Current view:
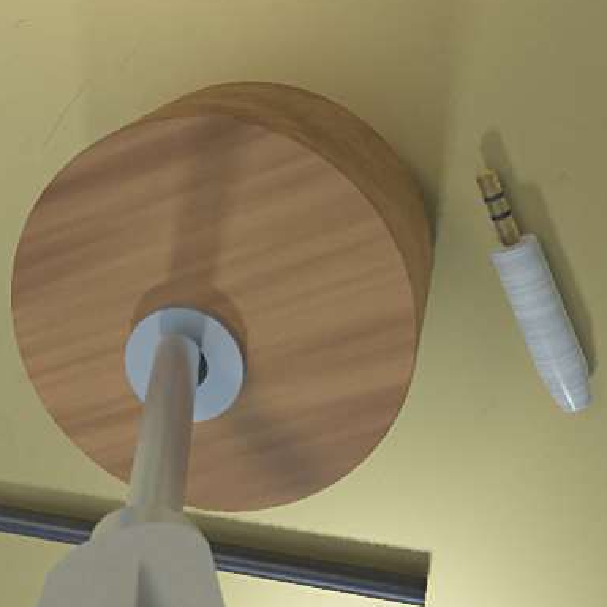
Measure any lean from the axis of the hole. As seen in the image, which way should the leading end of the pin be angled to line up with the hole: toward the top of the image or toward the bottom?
bottom

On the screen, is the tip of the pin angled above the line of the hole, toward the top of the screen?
Yes

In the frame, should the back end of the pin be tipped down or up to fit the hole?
up

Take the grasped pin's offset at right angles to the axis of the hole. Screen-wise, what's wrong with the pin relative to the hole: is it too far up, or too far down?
It's too far up on the screen.

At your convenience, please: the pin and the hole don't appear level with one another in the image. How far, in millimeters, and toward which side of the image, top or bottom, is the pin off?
Toward the top, 3.0 mm

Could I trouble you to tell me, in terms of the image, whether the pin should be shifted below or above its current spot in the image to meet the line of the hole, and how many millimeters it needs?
Below, 3.0 mm

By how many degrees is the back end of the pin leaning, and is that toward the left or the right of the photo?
10.9°, toward the right.
